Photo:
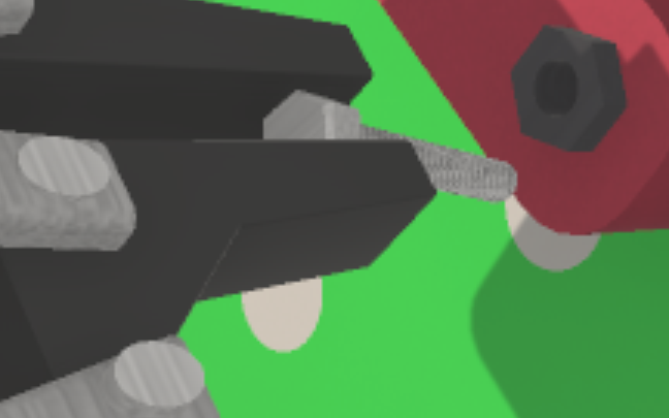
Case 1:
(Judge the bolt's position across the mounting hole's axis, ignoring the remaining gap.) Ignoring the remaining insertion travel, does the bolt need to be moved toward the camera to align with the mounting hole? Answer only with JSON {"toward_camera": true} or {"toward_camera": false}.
{"toward_camera": true}

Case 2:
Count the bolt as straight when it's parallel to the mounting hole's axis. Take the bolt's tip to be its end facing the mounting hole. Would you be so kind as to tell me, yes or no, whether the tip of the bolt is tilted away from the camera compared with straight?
Yes

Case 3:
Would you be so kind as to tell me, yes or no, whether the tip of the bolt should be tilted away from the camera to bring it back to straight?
No

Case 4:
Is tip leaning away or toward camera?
away

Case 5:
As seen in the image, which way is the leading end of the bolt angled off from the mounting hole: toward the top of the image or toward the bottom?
bottom

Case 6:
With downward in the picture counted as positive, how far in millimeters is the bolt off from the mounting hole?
+8.9 mm

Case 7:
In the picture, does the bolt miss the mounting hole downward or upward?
It misses downward in the picture.

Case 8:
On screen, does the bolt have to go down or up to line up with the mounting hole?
Up
